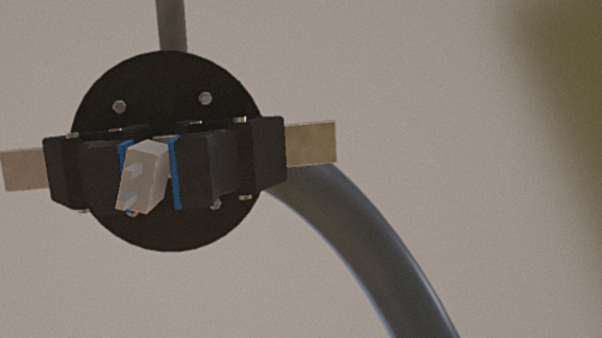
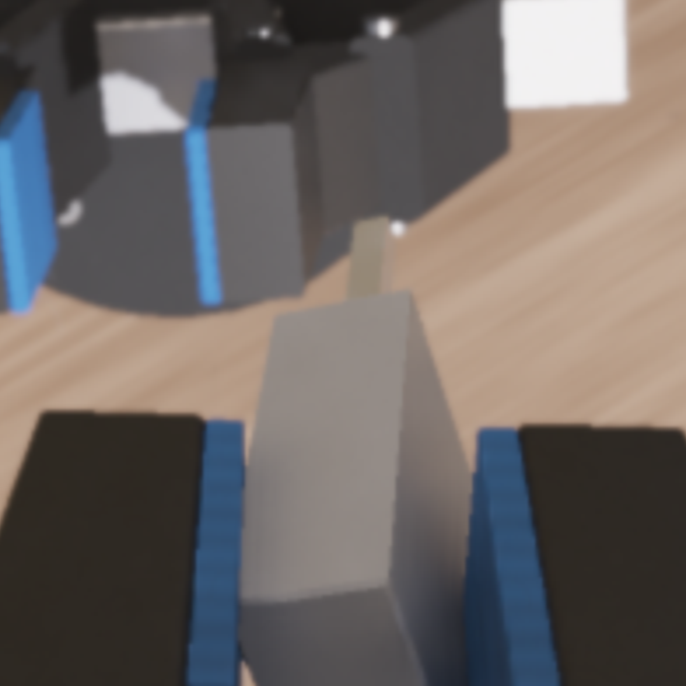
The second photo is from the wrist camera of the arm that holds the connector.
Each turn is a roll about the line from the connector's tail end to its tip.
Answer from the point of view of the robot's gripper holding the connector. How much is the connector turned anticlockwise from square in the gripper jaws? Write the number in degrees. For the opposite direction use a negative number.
19
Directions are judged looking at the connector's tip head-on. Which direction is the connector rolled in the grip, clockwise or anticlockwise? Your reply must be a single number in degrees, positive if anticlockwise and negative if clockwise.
-19
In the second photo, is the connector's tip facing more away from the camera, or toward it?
away
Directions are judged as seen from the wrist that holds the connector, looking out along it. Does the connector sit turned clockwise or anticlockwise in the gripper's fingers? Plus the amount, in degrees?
19° anticlockwise
